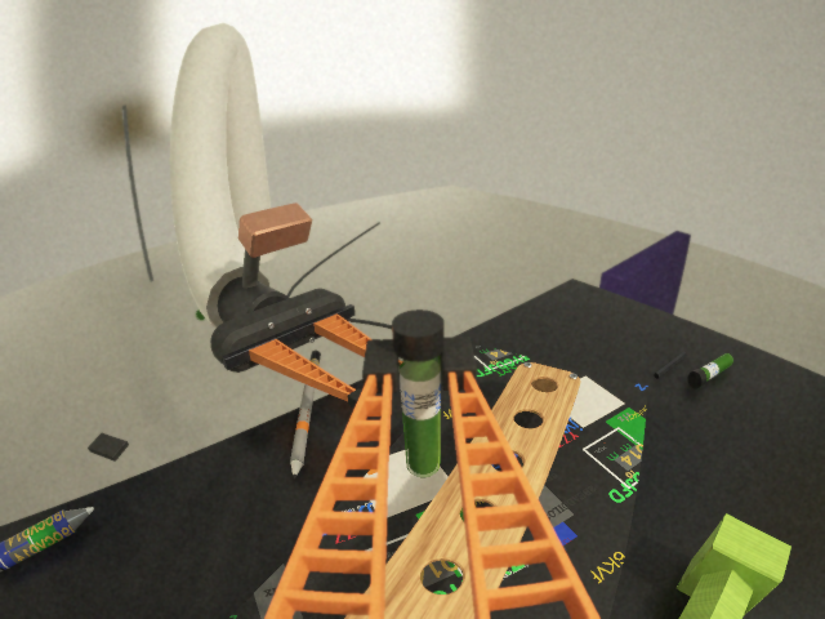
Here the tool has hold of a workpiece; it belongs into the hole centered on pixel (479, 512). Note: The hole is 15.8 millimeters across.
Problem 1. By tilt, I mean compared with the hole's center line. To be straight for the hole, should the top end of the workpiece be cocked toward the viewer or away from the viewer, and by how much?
Away from the viewer, 3.1°
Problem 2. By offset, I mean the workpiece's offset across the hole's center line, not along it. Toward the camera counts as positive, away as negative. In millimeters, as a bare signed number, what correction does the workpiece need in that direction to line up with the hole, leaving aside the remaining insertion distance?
2.2
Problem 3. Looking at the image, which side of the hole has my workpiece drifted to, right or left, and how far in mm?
Left, 23.2 mm
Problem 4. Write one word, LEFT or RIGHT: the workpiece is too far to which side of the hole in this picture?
LEFT
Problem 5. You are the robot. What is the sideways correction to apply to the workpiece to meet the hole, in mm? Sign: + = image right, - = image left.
+23.2 mm
